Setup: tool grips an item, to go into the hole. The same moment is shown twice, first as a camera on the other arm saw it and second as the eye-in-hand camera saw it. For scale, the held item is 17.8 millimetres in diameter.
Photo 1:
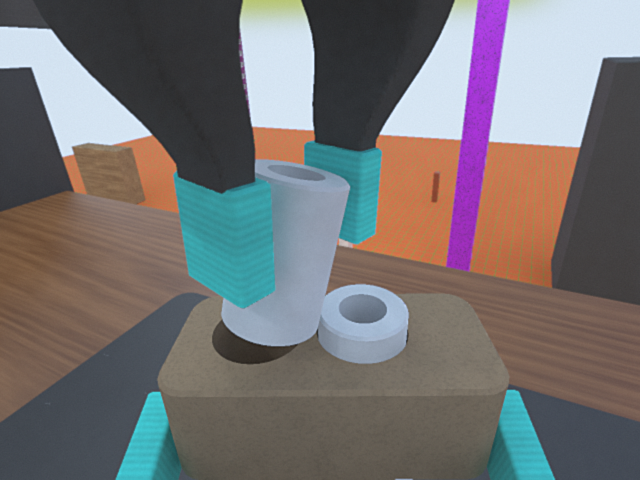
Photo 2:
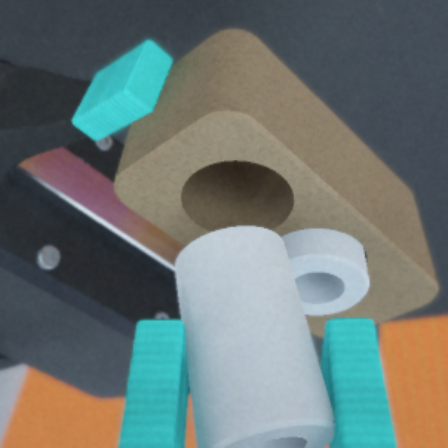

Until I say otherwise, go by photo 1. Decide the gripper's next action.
Swing the item's tail end 13° left and 4° closer to the camera, pivoting on its tip. Move the item 2.6 mm left and 5.0 mm farther from the camera. Then push it straight in.
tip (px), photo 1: (271, 315)
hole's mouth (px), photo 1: (258, 330)
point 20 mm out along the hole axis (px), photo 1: (248, 242)
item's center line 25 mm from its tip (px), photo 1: (294, 184)
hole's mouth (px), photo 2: (237, 200)
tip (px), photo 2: (230, 259)
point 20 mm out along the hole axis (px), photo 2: (232, 314)
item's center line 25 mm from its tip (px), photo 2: (266, 433)
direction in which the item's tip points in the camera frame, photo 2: [-0.19, -0.66, 0.72]
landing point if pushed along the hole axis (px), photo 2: (232, 223)
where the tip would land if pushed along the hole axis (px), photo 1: (274, 345)
